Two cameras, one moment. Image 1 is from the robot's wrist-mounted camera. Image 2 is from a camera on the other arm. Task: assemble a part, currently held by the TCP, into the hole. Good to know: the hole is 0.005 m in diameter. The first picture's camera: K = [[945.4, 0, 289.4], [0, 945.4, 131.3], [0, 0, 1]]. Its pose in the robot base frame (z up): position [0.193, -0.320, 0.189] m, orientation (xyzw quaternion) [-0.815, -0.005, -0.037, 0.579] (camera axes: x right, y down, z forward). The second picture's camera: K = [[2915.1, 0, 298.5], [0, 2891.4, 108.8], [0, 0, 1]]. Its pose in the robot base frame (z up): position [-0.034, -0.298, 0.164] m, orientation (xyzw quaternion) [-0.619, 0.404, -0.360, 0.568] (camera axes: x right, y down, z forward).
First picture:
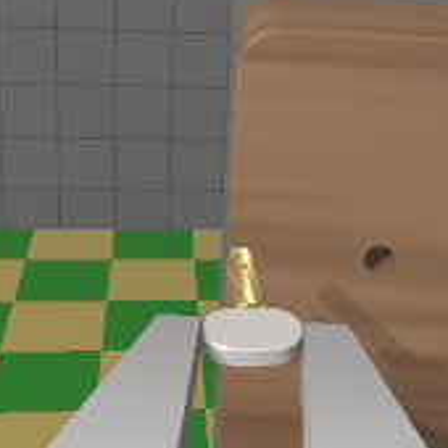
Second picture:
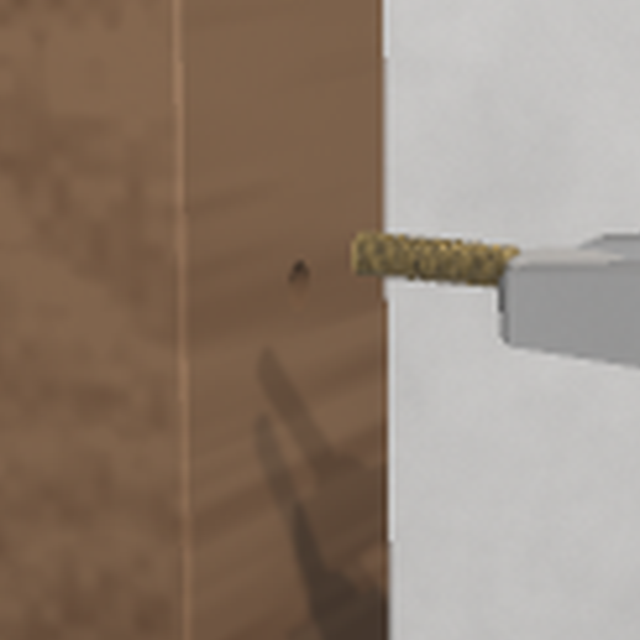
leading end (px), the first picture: [240, 259]
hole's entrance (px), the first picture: [379, 259]
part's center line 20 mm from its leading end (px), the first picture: [253, 343]
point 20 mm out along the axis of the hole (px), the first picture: [397, 324]
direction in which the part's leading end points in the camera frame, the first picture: [-0.12, -0.39, 0.91]
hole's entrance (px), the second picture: [299, 286]
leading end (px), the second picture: [358, 252]
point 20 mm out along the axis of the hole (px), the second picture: [495, 297]
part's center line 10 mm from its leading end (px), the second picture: [470, 264]
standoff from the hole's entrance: 15.9 mm
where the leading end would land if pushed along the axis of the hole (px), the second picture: [192, 244]
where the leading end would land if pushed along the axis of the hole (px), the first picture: [242, 212]

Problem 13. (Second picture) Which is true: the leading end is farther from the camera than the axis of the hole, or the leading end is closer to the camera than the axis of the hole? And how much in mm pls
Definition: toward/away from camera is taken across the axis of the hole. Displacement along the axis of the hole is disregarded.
closer, 23.3 mm

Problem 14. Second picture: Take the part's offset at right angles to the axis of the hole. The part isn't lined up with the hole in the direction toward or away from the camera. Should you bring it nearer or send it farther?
Farther

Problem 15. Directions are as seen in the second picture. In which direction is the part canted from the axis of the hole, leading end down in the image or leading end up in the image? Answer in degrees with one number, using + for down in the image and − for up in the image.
-2.6
